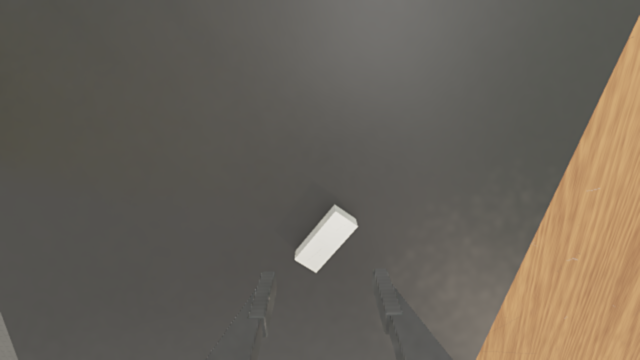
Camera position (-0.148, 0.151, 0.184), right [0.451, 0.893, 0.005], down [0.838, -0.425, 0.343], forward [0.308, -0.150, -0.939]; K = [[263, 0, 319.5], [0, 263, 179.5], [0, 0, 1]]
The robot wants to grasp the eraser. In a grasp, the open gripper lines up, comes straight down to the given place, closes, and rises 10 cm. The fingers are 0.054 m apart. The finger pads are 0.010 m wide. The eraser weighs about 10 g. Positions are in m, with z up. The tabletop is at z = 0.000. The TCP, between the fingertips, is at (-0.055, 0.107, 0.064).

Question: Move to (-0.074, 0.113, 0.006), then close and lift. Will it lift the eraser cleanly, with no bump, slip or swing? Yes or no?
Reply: No

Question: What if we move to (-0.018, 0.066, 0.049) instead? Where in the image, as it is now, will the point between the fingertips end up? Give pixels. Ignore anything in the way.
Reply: (293, 324)

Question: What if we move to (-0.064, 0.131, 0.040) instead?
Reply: (351, 227)

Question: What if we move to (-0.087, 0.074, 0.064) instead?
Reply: (242, 258)

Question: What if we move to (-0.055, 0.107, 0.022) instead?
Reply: (323, 237)

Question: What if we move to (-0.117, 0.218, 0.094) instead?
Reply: (548, 75)

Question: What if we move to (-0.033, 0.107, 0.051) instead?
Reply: (339, 289)

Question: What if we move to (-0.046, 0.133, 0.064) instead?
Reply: (372, 273)

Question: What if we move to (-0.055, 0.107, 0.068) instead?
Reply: (324, 284)
